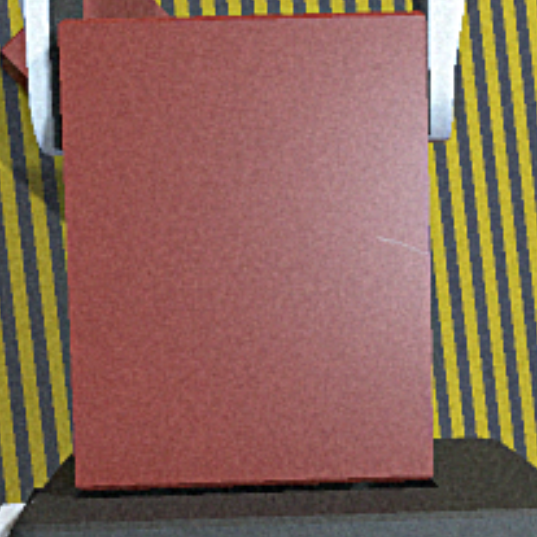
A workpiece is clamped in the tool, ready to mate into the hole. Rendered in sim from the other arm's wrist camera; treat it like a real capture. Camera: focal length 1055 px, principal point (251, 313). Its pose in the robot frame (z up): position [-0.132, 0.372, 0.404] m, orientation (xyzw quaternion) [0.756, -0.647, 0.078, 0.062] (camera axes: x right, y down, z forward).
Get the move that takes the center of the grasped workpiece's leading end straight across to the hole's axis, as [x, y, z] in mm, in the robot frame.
[0.0, -0.1, -0.2]
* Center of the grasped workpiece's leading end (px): (253, 467)
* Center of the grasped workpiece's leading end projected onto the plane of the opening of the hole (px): (253, 473)
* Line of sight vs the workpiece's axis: 78°
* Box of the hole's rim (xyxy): [71, 450, 439, 499]
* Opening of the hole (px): (254, 472)
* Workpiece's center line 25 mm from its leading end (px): (249, 310)
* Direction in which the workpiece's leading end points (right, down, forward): [0.03, 1.00, 0.06]
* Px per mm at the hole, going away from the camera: 1.3
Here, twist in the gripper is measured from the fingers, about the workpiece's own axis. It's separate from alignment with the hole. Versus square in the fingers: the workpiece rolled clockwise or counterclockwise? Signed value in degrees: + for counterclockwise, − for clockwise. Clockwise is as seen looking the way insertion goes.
5
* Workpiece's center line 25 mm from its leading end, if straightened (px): (249, 310)
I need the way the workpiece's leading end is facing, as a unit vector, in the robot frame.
[-0.98, -0.19, -0.06]
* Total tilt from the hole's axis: 0°
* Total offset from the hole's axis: 0.3 mm
